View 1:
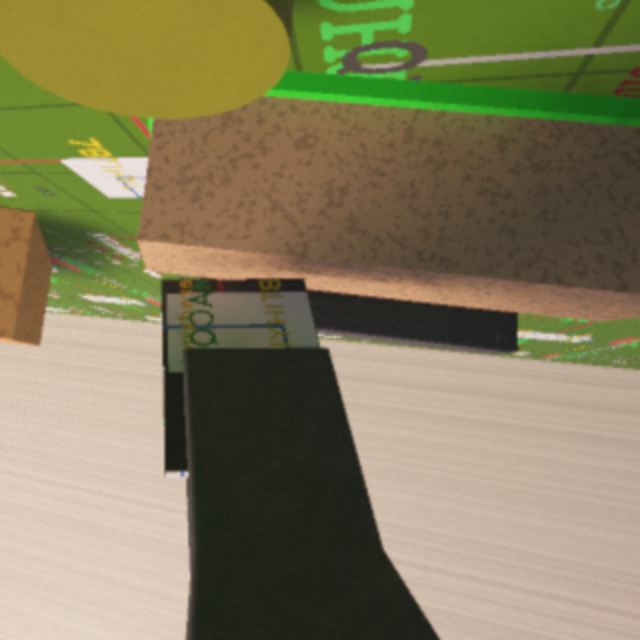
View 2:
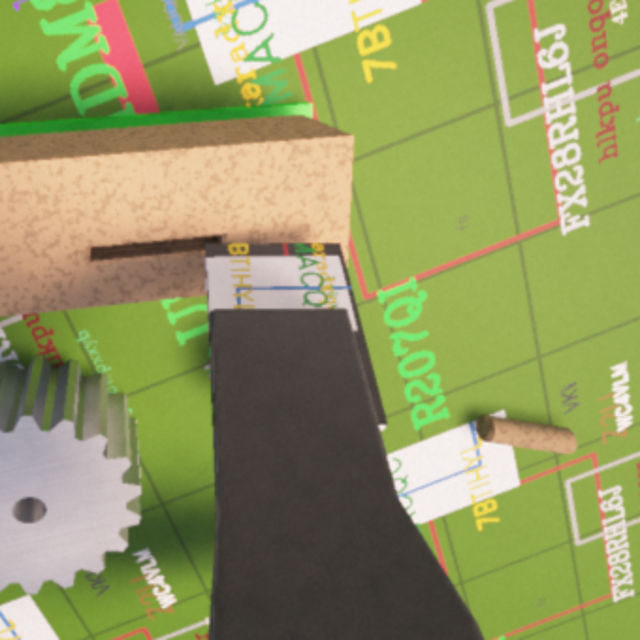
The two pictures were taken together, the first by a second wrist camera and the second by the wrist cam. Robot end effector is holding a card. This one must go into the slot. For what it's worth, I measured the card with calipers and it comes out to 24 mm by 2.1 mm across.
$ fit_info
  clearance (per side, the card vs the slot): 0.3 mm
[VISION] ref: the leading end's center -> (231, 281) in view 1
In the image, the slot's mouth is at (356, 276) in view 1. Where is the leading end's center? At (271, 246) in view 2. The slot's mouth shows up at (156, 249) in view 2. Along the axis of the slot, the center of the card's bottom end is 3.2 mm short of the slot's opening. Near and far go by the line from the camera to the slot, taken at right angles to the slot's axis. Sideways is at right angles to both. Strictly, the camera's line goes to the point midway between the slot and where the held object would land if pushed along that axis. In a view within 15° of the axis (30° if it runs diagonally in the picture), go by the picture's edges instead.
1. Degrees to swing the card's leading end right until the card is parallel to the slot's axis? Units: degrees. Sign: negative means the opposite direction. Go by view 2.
-18

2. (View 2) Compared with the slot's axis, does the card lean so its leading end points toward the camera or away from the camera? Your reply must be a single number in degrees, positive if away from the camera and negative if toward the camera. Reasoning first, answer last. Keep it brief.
Leading end at (271, 246)
10 mm back along its center line: (278, 293)
If it were straight, that would be at (289, 269)
The difference has a component of 21.7 px away from the camera
At about 5.33 px/mm, that's 21.7 / 5.33 = 4.1 mm
Its tail end leans asin(4.1 / 10) = 24° that way, so its leading end points toward the camera
So: -24

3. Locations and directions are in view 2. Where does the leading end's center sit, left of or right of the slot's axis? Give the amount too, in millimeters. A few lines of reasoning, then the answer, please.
Leading end at (271, 246), slot at (156, 249)
Gap along the axis ≈ 3.2 mm
Pushed straight in, it lands at (266, 239)
Its miss has a component of 103.3 px right
Scale that way ≈ 5.44 px/mm
Offset = 103.3 / 5.44 = 19.0 mm
So: Right, 19.0 mm
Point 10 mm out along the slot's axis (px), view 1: (354, 337)
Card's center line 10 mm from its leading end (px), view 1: (238, 332)
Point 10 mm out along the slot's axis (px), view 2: (161, 272)
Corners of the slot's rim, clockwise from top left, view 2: (87, 248), (223, 236), (223, 250), (89, 262)
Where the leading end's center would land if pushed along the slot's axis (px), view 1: (233, 263)

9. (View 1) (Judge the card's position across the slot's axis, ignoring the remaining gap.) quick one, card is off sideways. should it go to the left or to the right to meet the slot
to the right

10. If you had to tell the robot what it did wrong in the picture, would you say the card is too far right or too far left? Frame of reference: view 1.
I'd say it's too far left.
